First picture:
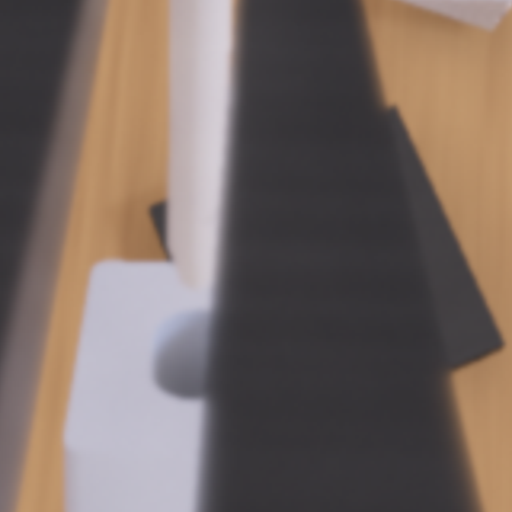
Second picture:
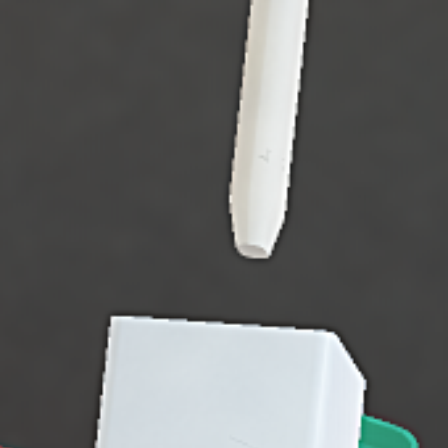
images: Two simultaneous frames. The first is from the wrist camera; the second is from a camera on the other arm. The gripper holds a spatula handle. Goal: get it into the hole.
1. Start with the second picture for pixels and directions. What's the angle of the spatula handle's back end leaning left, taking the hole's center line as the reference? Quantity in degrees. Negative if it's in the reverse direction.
0
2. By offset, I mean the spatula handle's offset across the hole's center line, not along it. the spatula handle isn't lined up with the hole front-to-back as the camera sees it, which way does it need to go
back, away from the camera
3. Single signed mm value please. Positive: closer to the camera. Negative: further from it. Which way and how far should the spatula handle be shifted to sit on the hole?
-0.9
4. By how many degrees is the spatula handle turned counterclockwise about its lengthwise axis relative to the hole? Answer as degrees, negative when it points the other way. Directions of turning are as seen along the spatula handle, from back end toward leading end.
0
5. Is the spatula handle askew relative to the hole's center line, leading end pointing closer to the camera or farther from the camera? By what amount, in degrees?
0°
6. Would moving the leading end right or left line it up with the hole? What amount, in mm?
Right, 0.4 mm
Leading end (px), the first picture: (196,270)
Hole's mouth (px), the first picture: (197,353)
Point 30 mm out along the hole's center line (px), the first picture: (202,45)
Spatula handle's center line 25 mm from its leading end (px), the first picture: (200,4)
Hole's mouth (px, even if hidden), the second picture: (245,351)
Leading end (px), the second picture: (252,251)
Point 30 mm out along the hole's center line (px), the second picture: (280,37)
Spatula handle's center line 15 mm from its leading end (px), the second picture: (270,93)
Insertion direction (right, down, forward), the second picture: [-0.11, 0.99, -0.04]
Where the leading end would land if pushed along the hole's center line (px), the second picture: (241,349)
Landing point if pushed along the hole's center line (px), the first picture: (195,361)
